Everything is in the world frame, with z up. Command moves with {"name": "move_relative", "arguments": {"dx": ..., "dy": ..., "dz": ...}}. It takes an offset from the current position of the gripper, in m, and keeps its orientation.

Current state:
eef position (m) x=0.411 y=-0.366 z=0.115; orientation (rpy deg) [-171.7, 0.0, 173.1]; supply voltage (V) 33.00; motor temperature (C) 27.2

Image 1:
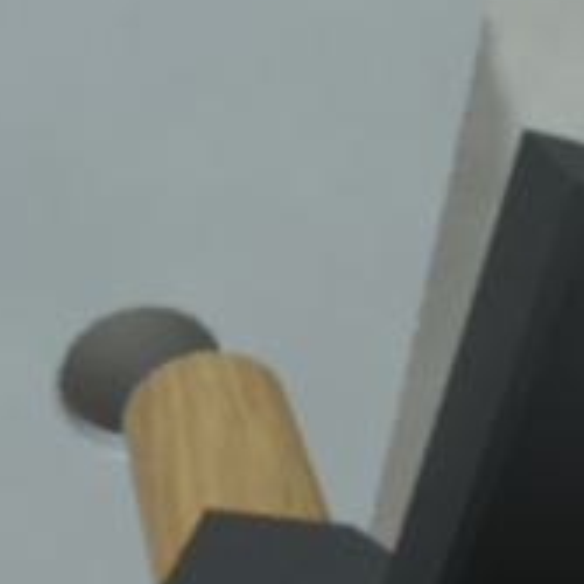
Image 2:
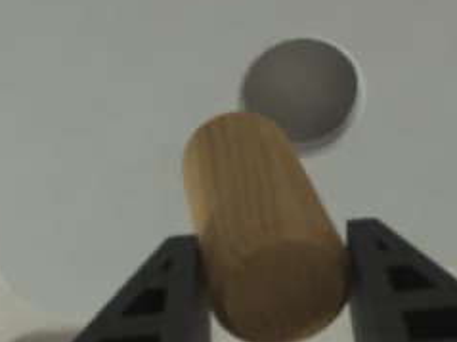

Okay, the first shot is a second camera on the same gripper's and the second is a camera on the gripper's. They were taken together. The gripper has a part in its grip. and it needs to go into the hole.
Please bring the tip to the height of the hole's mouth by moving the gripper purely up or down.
{"name": "move_relative", "arguments": {"dx": 0.000, "dy": 0.000, "dz": -0.031}}
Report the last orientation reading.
[-171.7, 0.0, 173.1]
